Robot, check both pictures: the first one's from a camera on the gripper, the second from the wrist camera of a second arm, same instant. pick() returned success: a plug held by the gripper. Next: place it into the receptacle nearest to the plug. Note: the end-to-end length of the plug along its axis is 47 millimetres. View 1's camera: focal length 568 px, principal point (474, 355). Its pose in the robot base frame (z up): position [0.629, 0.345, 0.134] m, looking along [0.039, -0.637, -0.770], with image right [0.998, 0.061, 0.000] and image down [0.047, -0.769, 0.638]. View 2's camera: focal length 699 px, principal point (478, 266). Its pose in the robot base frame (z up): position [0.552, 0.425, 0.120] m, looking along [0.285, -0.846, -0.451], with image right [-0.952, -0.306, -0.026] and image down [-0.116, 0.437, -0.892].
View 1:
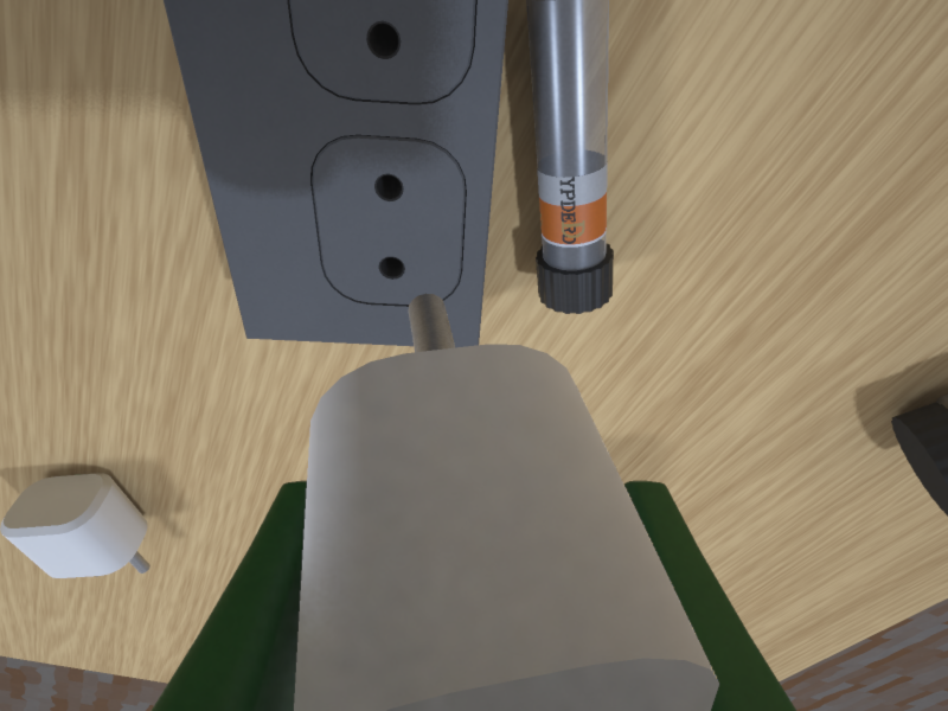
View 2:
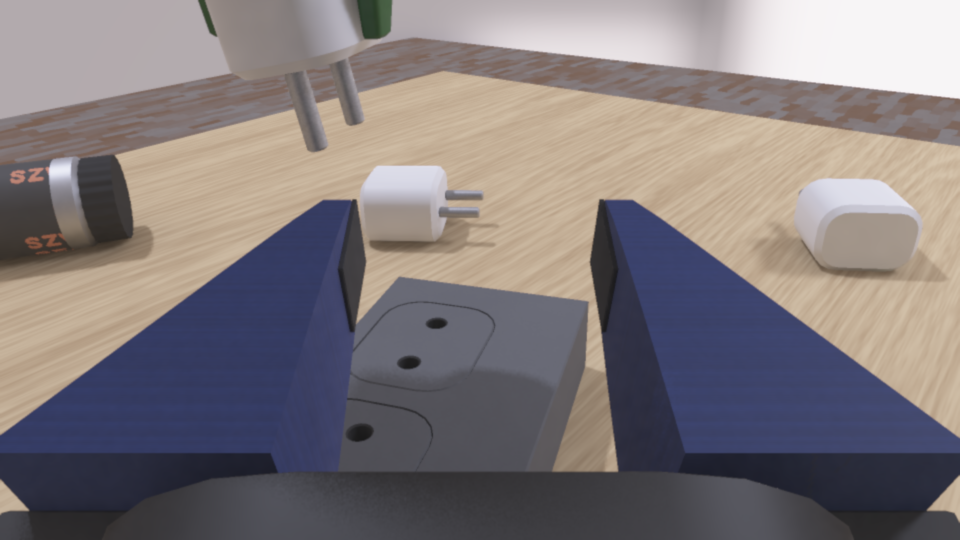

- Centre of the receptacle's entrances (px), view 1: (390, 229)
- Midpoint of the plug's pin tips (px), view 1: (430, 367)
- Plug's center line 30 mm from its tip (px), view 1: (470, 582)
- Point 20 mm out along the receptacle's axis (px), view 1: (378, 279)
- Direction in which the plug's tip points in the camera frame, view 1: [-0.18, -0.62, 0.76]
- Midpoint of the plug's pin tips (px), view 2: (338, 135)
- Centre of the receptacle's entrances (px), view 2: (423, 341)
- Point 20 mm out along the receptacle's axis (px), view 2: (418, 272)
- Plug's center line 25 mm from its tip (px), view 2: (302, 14)
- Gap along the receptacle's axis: 56.3 mm
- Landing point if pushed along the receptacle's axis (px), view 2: (364, 356)
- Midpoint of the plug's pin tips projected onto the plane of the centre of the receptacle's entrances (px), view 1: (446, 188)
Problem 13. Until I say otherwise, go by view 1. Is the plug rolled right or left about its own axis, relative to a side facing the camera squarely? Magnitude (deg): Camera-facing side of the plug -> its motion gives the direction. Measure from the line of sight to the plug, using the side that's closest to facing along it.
Right, 5°
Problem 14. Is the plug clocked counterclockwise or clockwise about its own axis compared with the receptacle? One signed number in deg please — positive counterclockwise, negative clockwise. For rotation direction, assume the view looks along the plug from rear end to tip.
3
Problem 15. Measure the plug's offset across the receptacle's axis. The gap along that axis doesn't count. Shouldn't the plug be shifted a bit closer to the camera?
No
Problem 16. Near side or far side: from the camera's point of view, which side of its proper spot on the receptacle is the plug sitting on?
Near side
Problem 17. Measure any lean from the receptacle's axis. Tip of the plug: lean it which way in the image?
Right
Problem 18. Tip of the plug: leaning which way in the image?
Left
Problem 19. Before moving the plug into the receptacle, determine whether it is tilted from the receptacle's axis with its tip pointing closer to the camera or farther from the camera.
Farther
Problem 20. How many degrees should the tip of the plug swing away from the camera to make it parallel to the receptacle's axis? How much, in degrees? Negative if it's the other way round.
-3
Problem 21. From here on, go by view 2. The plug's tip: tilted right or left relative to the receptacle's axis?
Right
